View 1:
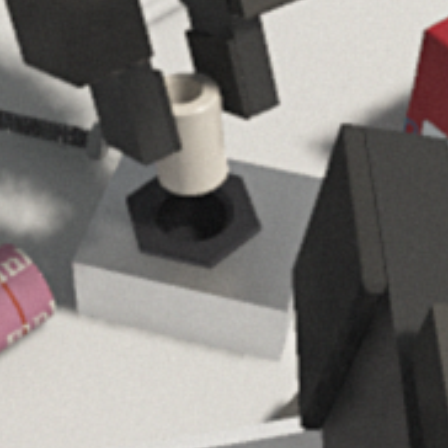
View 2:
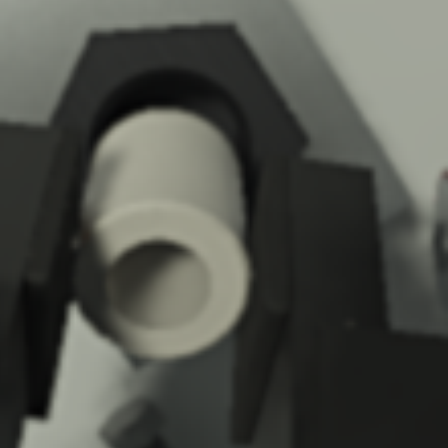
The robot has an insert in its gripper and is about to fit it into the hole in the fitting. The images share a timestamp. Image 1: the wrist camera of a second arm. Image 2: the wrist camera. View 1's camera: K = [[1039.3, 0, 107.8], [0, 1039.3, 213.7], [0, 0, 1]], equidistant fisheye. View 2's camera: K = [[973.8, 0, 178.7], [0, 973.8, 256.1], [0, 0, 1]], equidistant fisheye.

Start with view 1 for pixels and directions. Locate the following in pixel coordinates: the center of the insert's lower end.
(192, 171)
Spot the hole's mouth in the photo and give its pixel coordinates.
(192, 210)
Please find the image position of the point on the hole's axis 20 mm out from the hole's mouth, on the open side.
(193, 150)
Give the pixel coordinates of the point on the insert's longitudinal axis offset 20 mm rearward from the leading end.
(183, 101)
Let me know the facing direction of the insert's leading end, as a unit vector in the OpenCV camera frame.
[0.15, 0.74, 0.66]
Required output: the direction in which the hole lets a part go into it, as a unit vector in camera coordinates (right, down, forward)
[0.05, 0.66, 0.75]
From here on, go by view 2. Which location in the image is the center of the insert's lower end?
(165, 180)
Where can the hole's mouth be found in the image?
(170, 149)
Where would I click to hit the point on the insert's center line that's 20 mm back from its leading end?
(160, 271)
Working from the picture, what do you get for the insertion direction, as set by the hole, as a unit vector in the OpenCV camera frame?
[0.03, -0.34, 0.94]
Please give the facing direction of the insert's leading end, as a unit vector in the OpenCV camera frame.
[0.01, -0.48, 0.88]
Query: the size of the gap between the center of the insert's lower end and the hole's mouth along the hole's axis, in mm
13 mm
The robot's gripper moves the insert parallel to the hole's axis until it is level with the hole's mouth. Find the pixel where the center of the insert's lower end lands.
(169, 151)
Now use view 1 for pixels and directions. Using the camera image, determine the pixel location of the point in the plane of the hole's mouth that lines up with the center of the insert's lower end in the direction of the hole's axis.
(192, 209)
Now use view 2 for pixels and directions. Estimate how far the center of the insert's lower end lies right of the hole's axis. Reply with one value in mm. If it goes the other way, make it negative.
0
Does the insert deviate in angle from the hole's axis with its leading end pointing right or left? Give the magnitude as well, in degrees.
Left, 1 degree
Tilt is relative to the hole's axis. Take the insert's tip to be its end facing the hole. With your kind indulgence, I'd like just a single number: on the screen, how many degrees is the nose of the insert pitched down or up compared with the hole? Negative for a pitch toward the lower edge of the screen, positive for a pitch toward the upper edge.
+9°
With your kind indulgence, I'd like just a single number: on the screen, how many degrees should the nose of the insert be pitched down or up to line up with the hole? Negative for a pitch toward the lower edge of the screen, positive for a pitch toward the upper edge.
-9°
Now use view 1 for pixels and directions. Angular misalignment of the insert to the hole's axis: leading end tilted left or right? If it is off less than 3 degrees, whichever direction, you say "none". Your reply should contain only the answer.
Right
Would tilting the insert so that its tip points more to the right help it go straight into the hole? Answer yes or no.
no
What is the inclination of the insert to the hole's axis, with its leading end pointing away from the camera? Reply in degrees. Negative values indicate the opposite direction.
-6
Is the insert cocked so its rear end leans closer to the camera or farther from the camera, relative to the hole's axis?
Farther
